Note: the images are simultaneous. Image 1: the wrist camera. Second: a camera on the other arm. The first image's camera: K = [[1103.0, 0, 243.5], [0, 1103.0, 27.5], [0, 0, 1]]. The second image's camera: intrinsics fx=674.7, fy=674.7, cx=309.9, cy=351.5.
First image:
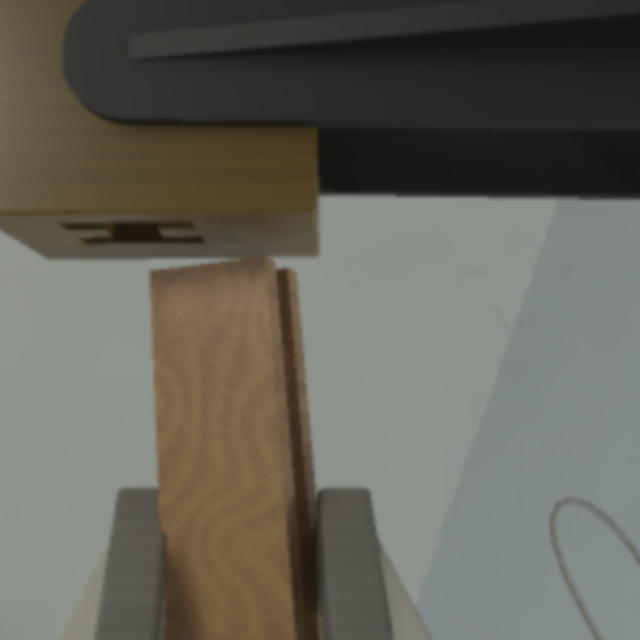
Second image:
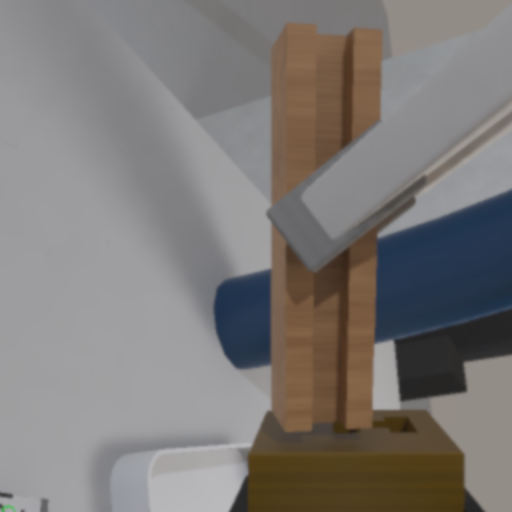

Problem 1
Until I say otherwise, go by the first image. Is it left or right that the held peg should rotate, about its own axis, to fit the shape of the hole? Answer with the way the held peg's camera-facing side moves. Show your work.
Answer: Across its leading end, its midline runs from [170, 278] to [281, 264]
Matched to the hole, that would run from [167, 276] to [283, 266]
So it's rolled about 13° left
Answer: Right
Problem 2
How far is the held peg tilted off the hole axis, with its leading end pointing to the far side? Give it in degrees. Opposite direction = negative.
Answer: 2
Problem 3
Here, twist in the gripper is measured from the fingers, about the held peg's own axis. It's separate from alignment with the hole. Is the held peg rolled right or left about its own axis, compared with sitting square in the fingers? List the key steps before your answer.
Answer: Across its leading end, its midline runs from [170, 278] to [281, 264]
Square in the fingers, that would run from [167, 275] to [283, 267]
So it's rolled about 17° left
Answer: Left
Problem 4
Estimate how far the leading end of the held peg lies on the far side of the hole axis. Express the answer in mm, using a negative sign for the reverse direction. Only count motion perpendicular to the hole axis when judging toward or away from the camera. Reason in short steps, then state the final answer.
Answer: The first image: leading end at [225, 271], hole at [134, 233]
The second image: leading end at [319, 418], hole at [372, 424]
Let g be the gap along the axis, d the offset away from the first image's camera, and s the offset to the right in the first image
s ≈ 11.8 mm
In the first image it looks 4.8 mm out along the axis: 0.99 g + 0.16 d - 0.01 s = 4.8
In the second image it looks -9.8 mm across the axis (right is positive): -1.0 d - 0.05 s = -9.8
Solving: g = 3.5 mm, d = 9.2 mm
Answer: 9.2
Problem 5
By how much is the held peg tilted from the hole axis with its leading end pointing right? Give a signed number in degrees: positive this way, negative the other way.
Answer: -4
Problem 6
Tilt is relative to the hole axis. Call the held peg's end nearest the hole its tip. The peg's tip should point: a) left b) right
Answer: b
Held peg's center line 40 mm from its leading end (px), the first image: [247, 608]
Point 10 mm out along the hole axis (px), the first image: [132, 315]
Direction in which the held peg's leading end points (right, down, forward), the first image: [-0.07, -0.93, 0.36]
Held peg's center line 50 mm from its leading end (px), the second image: [322, 137]
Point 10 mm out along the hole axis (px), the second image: [372, 375]
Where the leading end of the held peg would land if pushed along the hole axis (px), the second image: [319, 436]
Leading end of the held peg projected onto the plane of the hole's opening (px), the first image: [225, 245]
